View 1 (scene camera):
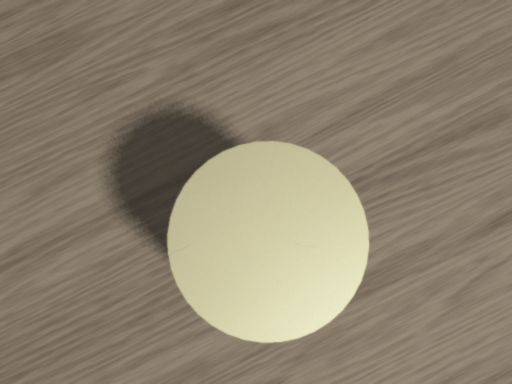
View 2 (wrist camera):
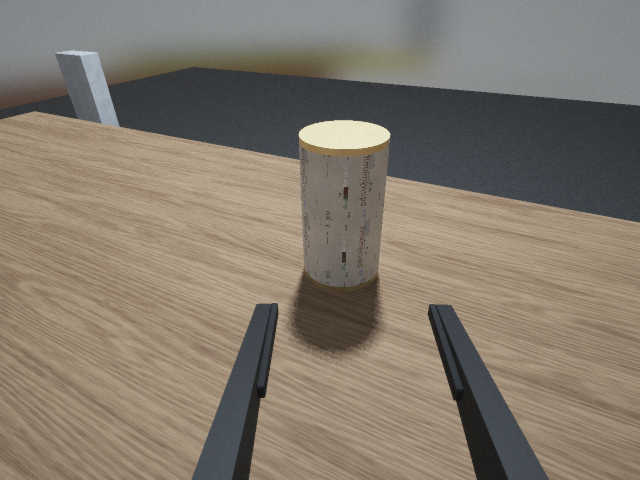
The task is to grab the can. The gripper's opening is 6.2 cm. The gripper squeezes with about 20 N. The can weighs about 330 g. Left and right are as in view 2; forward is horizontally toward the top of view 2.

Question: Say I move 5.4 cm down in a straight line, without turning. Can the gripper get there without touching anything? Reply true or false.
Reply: true
